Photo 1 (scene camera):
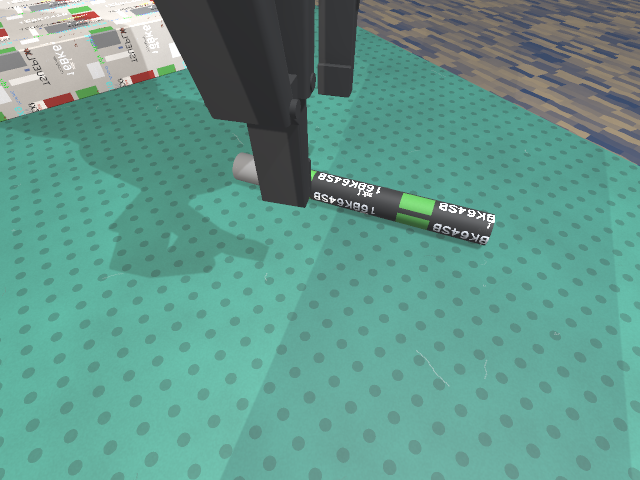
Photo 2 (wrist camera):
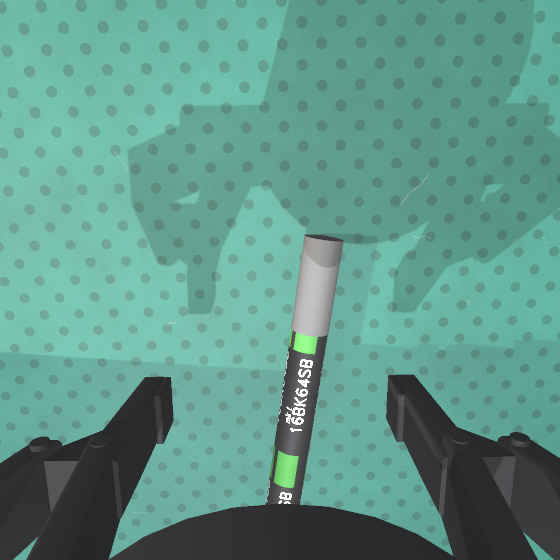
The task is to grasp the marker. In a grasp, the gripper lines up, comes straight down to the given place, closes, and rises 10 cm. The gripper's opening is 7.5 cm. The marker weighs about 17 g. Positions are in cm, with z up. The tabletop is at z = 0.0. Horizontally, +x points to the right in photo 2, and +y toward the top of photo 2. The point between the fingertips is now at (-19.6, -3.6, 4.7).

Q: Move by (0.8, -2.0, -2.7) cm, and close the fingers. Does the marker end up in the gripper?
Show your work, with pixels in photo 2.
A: Open fingertips: (209, 412) and (389, 410)
Their height above the table: 2.1 cm
Way in: clear.
Between the pads: nothing. They close 0.5 cm short of it.
Answer: No.

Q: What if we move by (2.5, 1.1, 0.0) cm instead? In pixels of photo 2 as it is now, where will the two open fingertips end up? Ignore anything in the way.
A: (243, 368) and (460, 366)

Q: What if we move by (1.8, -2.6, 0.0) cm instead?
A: (226, 465) and (433, 463)

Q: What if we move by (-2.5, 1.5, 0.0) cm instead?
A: (98, 357) and (317, 355)

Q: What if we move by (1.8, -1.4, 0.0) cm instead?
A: (224, 433) and (434, 431)
